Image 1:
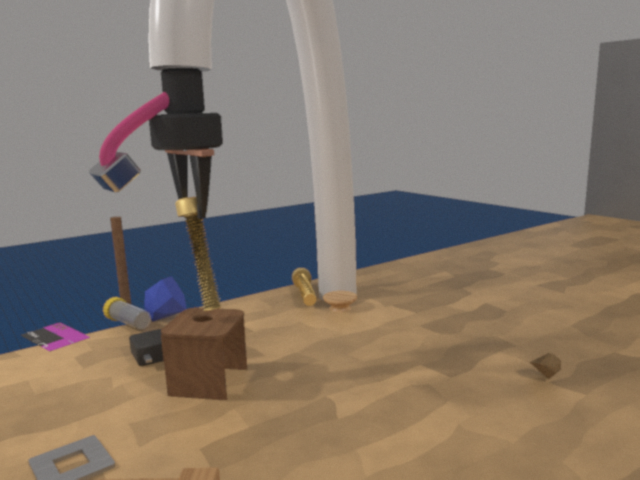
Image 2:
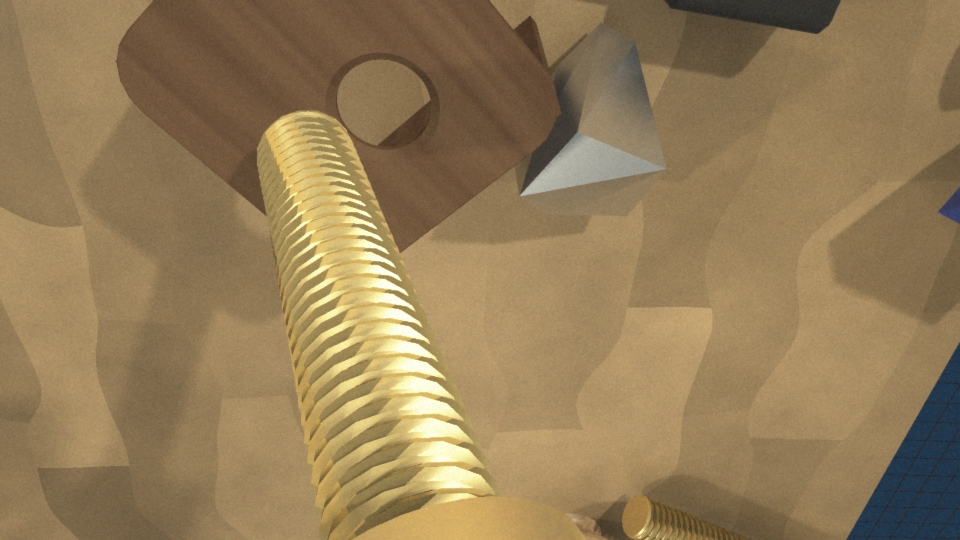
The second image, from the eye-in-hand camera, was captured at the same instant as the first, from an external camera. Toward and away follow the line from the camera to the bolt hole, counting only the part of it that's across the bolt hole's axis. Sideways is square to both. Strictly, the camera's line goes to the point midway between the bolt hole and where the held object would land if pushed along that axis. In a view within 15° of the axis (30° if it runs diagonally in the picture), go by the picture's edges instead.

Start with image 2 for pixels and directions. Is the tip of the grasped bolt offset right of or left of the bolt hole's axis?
left
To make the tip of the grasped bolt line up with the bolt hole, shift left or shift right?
right
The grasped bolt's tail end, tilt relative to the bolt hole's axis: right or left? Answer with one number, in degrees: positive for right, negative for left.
15.9
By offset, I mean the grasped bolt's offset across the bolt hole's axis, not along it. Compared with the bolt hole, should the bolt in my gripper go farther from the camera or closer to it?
It should go closer to the camera.
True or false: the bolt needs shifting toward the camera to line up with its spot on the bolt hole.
True
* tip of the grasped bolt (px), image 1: [212, 309]
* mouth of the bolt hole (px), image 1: [203, 317]
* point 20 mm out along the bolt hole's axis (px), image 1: [201, 300]
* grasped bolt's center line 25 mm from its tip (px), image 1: [207, 286]
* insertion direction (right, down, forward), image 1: [0.03, 0.97, 0.25]
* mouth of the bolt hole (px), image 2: [383, 109]
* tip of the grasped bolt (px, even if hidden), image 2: [306, 153]
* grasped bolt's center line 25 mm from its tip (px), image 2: [323, 213]
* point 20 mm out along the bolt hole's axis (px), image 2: [373, 149]
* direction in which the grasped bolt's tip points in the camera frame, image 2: [-0.30, -0.55, 0.78]
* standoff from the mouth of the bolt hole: 12.7 mm
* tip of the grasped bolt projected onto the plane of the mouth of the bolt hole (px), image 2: [316, 128]
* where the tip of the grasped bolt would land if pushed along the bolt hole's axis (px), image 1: [213, 320]
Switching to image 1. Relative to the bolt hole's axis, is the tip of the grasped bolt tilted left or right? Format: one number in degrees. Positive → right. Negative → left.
7.0
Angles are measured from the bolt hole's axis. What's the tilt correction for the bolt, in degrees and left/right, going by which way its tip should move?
7.0° left
